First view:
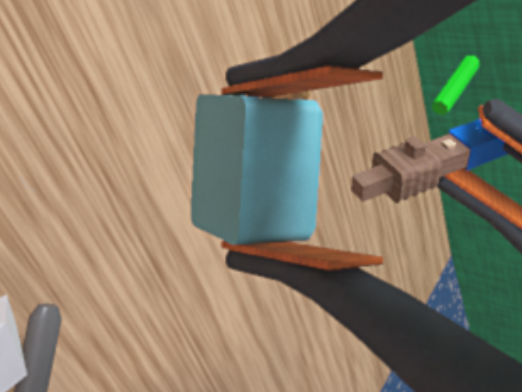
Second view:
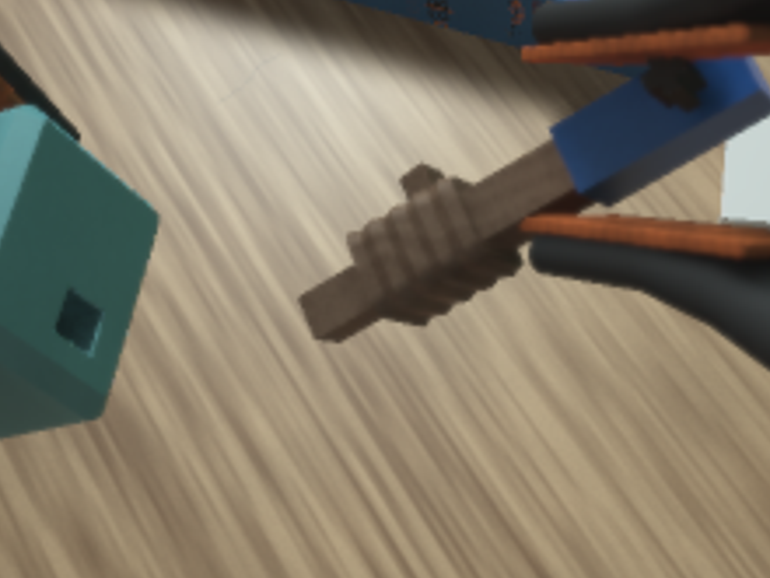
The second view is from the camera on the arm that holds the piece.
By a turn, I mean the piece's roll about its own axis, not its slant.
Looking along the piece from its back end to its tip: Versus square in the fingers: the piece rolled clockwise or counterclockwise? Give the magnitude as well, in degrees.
Clockwise, 13.0 degrees
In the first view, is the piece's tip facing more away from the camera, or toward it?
Toward
